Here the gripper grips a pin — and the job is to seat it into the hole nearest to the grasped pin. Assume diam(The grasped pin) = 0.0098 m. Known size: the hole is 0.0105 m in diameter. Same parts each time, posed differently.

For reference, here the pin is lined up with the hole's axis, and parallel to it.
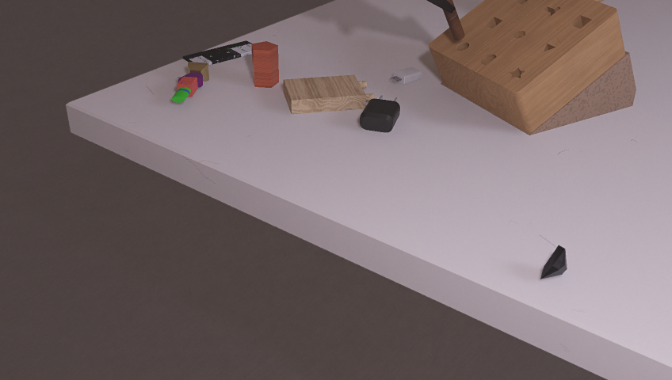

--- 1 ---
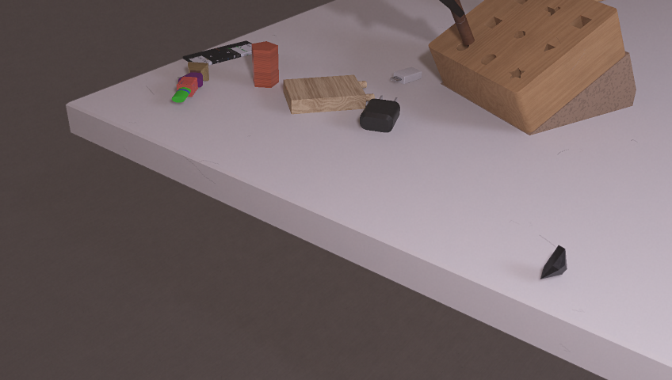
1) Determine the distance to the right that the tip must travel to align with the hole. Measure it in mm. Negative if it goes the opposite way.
-6
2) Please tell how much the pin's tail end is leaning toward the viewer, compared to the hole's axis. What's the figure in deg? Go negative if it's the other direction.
-4.8
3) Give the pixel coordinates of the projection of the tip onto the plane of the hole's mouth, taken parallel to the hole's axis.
(469, 43)

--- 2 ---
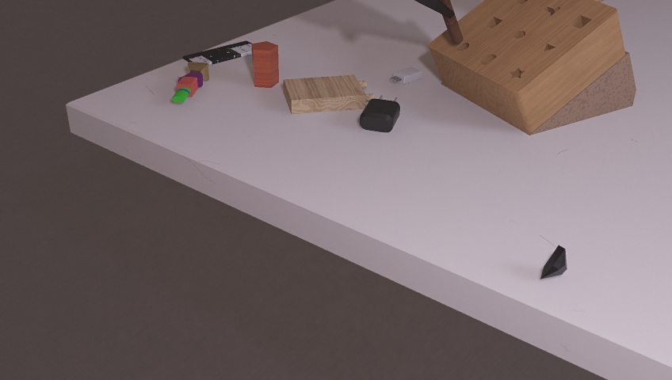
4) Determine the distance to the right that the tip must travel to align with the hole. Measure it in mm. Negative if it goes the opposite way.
2
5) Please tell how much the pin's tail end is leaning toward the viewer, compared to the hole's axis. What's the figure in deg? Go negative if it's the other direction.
2.8
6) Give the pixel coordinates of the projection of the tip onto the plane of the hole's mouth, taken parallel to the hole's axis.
(460, 47)

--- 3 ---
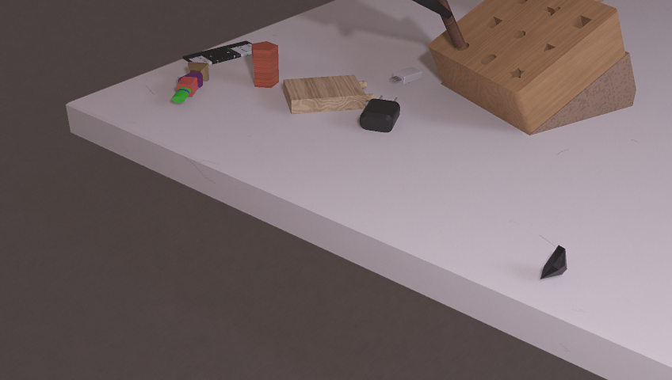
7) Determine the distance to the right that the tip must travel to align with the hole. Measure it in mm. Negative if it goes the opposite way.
2
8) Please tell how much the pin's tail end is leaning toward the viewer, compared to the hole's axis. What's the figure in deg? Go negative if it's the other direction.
-14.5
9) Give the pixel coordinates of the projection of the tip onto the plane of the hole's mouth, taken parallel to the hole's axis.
(460, 47)

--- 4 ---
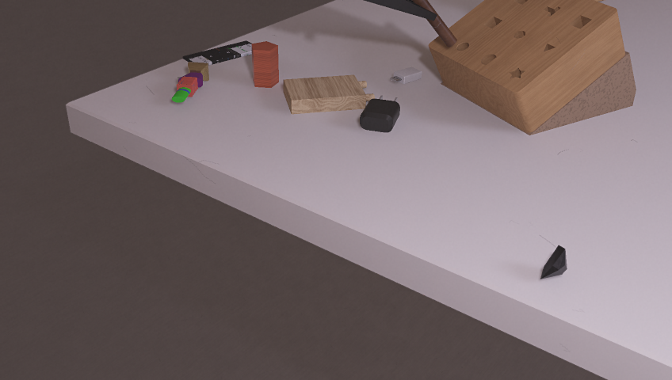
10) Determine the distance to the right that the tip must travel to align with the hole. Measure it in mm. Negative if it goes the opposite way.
7
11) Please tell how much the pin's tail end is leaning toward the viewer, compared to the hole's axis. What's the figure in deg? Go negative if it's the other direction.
-10.0
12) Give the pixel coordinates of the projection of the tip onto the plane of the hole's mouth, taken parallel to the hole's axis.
(454, 50)

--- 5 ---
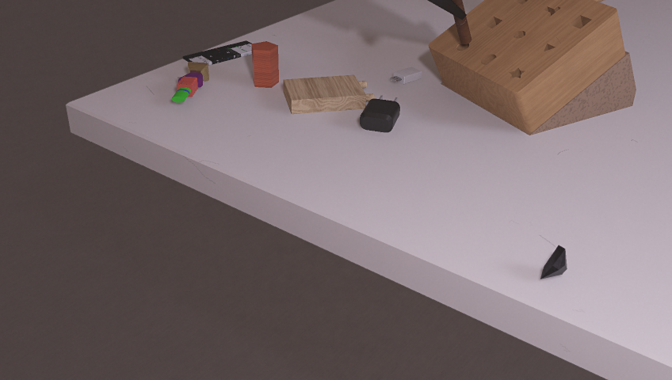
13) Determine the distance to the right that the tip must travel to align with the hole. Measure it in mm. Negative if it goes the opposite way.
-4
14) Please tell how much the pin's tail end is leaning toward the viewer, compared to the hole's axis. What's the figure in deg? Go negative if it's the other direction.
5.9
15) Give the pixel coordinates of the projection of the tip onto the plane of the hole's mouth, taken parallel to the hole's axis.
(467, 45)

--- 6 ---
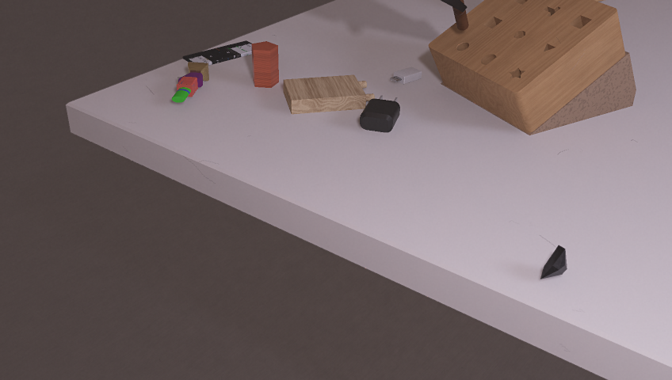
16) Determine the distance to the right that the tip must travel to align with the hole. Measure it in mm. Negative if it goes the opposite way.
-6
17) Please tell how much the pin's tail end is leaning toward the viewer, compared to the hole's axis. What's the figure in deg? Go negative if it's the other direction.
20.2
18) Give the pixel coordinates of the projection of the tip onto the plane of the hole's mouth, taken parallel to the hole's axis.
(467, 38)

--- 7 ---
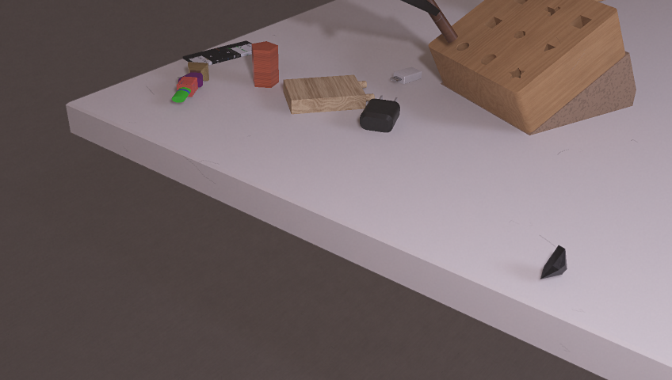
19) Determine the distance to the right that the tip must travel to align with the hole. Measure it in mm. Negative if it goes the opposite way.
6
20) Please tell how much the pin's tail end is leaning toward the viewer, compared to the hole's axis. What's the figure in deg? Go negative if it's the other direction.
-15.8
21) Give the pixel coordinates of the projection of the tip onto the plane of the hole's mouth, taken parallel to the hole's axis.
(456, 48)
